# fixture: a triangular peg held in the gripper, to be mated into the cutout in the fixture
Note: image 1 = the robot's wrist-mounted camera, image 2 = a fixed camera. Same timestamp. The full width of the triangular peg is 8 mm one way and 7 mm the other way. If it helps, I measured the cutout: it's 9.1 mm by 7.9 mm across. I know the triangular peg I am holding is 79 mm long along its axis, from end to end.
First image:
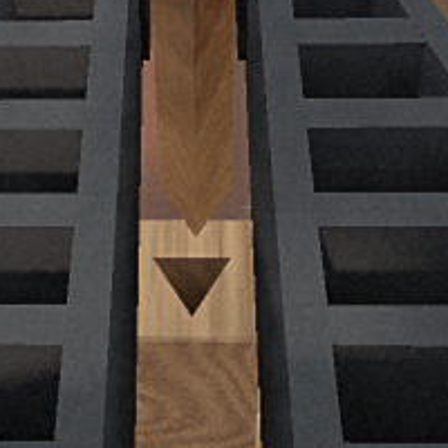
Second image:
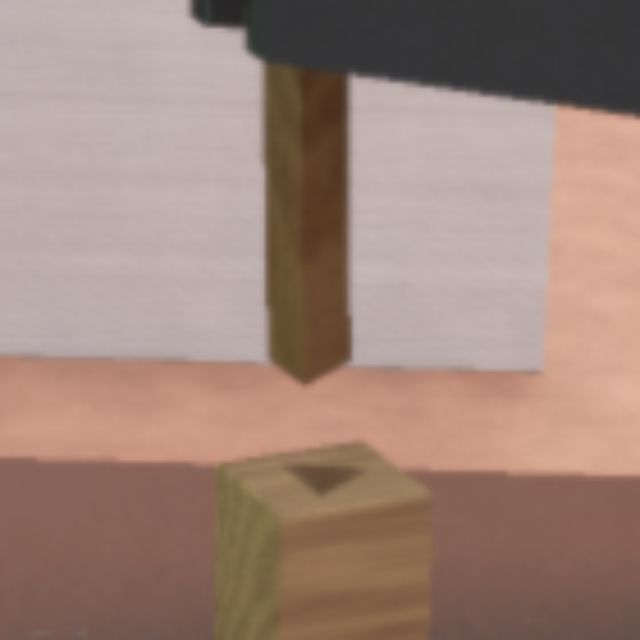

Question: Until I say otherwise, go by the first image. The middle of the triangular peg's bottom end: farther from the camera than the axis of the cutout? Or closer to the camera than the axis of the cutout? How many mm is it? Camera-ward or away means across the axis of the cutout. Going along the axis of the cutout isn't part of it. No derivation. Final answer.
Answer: 1.7 mm farther
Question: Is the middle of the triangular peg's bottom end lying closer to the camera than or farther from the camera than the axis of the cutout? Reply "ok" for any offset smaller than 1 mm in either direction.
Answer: farther
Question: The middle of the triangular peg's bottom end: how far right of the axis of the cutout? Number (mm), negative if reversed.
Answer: 0.5
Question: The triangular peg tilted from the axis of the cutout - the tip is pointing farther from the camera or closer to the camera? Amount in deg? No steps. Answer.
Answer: 2° closer
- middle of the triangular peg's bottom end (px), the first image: [195, 204]
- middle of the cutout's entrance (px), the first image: [191, 276]
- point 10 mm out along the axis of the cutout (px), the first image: [191, 222]
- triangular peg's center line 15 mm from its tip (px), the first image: [194, 109]
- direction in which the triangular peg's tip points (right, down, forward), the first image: [0.04, 0.78, 0.63]
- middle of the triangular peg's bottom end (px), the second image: [307, 371]
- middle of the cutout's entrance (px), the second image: [323, 476]
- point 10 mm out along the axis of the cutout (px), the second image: [325, 378]
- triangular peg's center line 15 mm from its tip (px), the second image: [305, 221]
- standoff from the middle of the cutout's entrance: 10.8 mm
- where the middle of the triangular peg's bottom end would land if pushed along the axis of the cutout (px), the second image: [305, 476]
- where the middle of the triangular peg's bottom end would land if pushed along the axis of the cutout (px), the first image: [196, 264]
